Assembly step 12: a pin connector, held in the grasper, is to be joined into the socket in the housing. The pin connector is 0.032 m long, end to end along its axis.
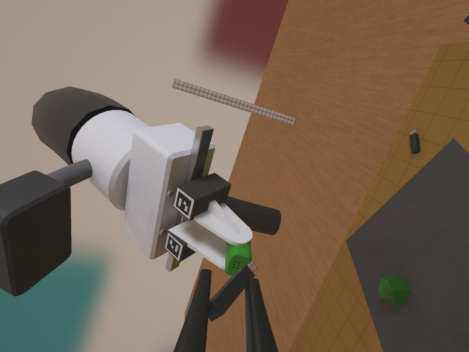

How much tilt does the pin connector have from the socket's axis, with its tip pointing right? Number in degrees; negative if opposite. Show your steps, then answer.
Tip at (251,266)
30 mm back along its center line: (215,308)
If it were straight, that would be at (255,328)
The difference has a component of 39.6 px left
At about 2.61 px/mm, that's 39.6 / 2.61 = 15.2 mm
Its tail end leans asin(15.2 / 30) = 30° that way, so its tip points right
Answer: 30

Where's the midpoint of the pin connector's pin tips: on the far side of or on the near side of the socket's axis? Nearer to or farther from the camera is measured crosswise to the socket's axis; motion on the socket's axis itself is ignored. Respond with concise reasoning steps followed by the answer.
Tip at (251,266), socket at (236,265)
Gap along the axis ≈ 27.0 mm
Pushed straight in, it lands at (249,228)
Its miss has a component of 36.4 px to the near side
Scale that way ≈ 1.27 px/mm
Offset = 36.4 / 1.27 = 28.7 mm
Answer: Near side

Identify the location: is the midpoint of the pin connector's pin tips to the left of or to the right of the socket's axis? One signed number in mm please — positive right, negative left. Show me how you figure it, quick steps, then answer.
Tip at (251,266), socket at (236,265)
Gap along the axis ≈ 27.0 mm
Pushed straight in, it lands at (249,228)
Its miss has a component of 13.5 px right
Scale that way ≈ 1.73 px/mm
Offset = 13.5 / 1.73 = 7.8 mm
Answer: 7.8

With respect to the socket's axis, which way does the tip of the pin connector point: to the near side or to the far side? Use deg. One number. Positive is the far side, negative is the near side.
13

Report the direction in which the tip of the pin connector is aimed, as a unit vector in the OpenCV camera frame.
[0.51, -0.28, 0.81]

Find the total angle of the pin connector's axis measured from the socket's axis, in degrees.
33
